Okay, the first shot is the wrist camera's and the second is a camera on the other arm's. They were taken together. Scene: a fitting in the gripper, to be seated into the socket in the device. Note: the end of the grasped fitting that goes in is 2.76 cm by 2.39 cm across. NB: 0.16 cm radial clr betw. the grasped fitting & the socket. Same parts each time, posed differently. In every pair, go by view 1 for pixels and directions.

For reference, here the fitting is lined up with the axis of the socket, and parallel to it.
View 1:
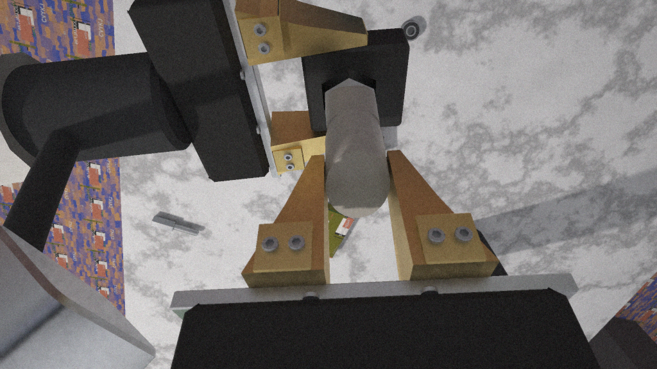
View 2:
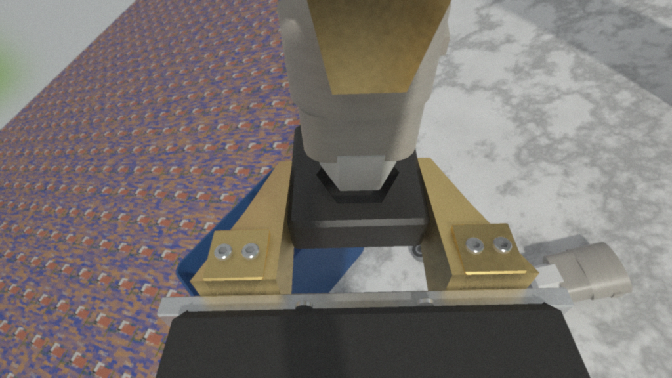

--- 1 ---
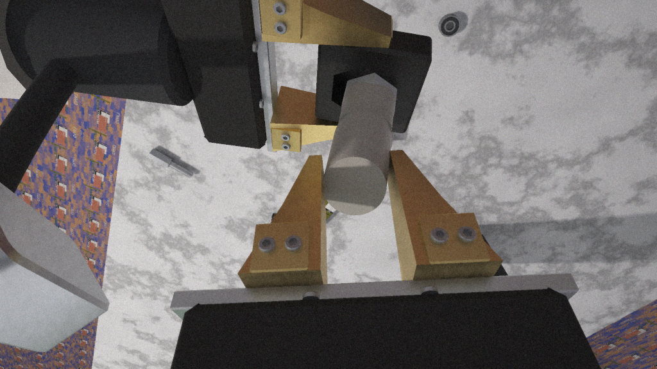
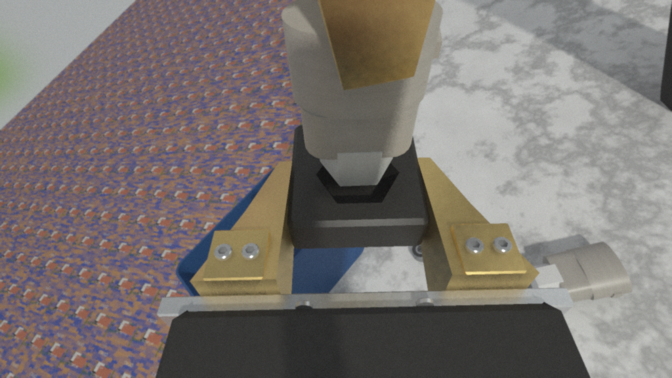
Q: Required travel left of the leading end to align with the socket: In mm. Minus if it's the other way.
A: +5.5

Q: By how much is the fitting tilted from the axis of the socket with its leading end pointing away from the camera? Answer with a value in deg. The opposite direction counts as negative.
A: 0

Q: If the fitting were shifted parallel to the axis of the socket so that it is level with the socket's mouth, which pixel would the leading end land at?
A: (370, 94)

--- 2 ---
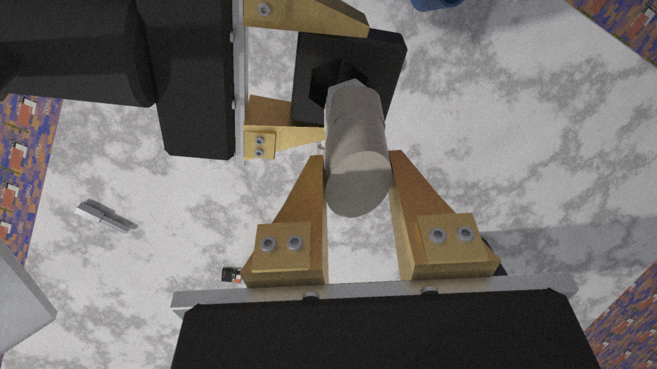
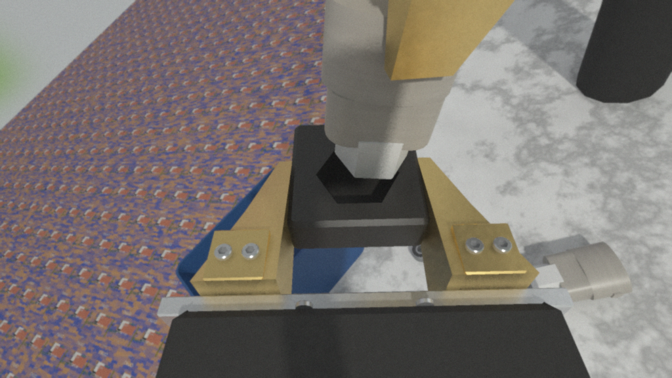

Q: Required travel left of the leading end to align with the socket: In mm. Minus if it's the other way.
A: +5.8

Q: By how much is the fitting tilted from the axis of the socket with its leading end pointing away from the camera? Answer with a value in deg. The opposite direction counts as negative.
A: -7

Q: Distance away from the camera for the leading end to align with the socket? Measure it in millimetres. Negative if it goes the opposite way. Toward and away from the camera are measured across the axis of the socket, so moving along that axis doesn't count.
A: -6.7

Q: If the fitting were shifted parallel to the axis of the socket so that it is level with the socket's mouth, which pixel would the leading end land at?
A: (349, 99)

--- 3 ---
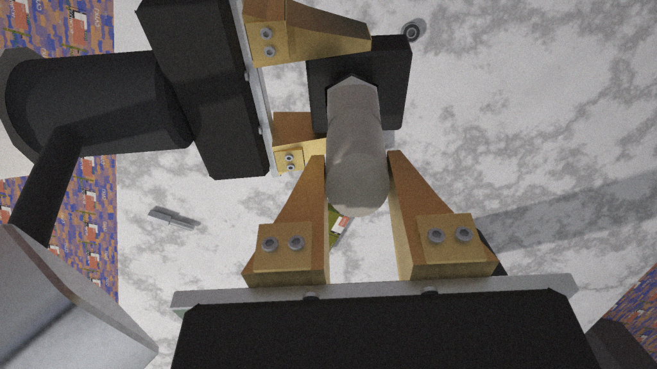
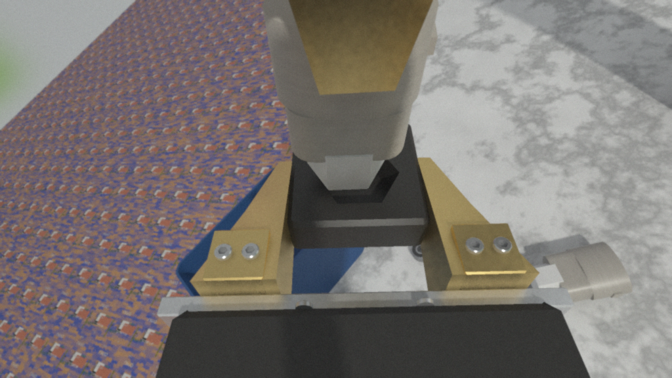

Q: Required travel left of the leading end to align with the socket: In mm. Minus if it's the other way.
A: +0.4

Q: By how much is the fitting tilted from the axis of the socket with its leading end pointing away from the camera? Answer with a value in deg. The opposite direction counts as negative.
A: -1

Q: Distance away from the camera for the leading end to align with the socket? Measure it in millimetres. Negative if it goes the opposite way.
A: +4.3

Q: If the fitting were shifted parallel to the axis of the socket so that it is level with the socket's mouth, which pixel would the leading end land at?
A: (351, 92)

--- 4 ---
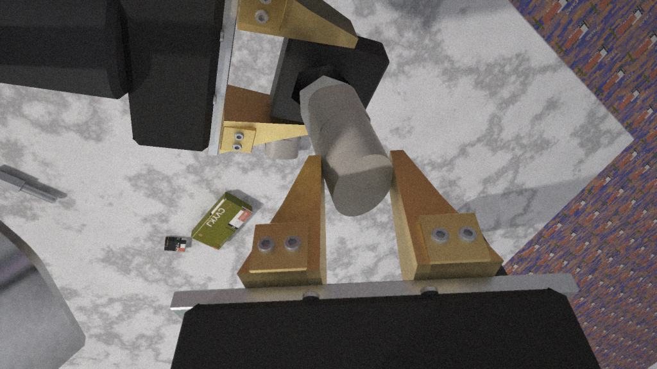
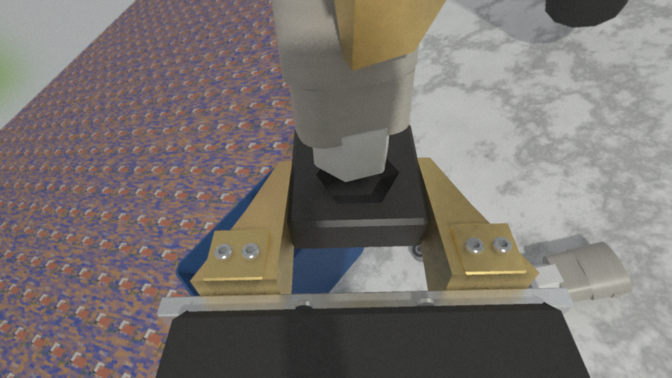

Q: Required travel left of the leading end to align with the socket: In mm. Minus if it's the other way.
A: +0.8

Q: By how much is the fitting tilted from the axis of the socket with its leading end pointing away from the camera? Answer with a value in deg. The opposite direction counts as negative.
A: -4

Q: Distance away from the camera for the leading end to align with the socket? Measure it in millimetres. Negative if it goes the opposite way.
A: +2.0

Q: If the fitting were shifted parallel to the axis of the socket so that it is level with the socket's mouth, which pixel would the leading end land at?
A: (321, 87)

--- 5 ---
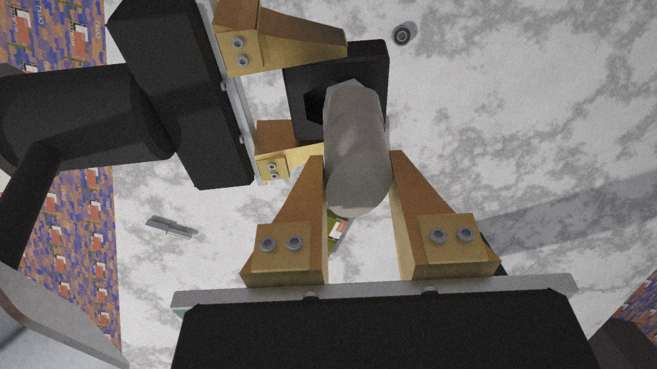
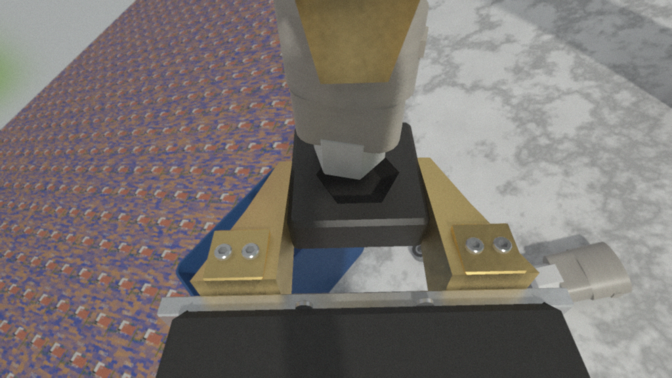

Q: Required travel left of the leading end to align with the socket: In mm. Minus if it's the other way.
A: +8.7

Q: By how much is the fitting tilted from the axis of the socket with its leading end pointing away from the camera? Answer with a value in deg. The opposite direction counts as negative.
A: 0

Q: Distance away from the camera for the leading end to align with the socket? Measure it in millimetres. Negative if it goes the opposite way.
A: +2.9

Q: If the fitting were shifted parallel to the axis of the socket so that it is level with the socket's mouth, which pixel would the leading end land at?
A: (347, 99)
